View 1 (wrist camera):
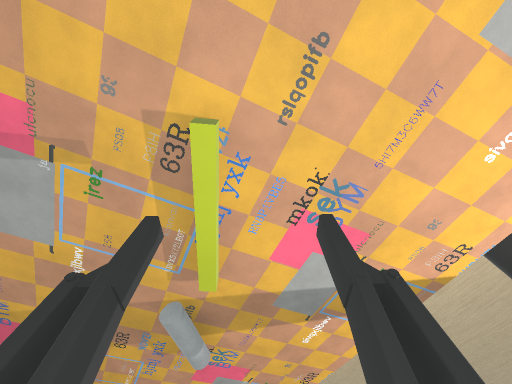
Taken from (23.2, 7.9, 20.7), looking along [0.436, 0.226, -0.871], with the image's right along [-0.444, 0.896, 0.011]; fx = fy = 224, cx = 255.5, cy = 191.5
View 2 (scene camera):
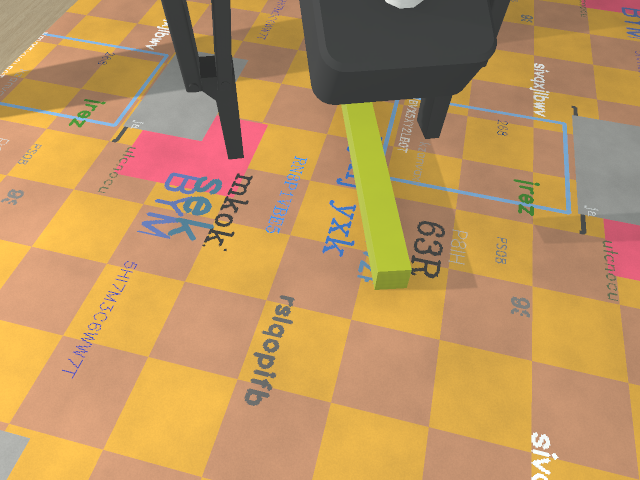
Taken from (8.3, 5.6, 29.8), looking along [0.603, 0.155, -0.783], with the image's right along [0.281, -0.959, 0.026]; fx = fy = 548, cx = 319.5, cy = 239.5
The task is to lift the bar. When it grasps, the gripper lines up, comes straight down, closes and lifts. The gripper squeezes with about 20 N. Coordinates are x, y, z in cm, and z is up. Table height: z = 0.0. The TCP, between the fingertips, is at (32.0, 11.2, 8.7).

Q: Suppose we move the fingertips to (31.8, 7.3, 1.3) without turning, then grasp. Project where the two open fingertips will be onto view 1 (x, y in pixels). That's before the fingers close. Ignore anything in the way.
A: (148, 159) and (263, 158)

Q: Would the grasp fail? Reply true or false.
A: false

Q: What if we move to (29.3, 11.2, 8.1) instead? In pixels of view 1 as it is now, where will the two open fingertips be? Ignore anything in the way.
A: (175, 190) and (339, 188)

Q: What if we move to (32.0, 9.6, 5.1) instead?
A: (158, 191) and (290, 190)

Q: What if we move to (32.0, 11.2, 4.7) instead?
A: (178, 196) and (305, 195)

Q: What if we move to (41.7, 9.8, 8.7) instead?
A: (115, 302) and (240, 301)

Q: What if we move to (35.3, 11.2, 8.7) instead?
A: (149, 258) and (292, 257)

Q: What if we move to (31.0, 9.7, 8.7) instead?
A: (142, 207) and (306, 206)

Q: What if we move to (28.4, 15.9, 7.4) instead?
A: (248, 202) and (398, 201)

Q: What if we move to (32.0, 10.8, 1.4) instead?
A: (184, 177) and (295, 176)
